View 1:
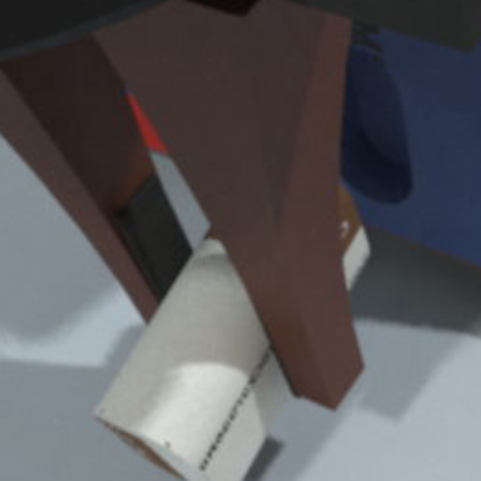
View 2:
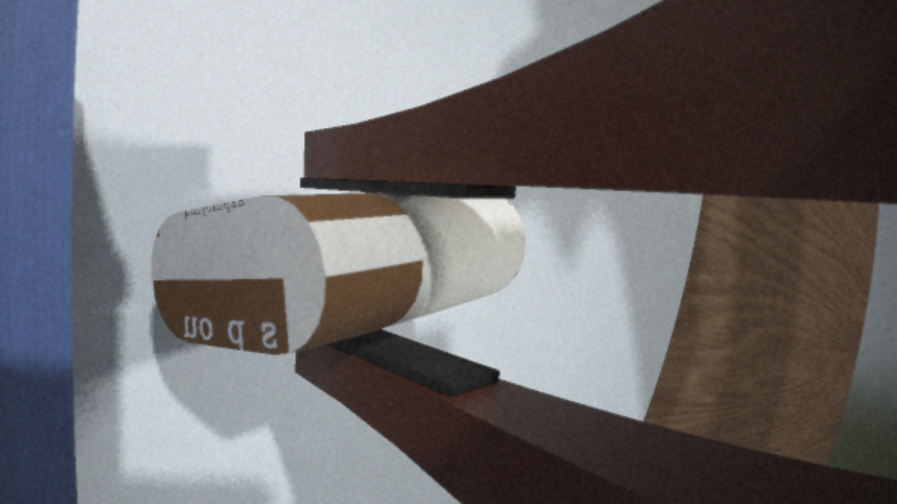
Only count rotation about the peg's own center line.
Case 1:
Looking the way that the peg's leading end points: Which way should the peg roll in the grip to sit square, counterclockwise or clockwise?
counterclockwise
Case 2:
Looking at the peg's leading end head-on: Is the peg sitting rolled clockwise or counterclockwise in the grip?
counterclockwise
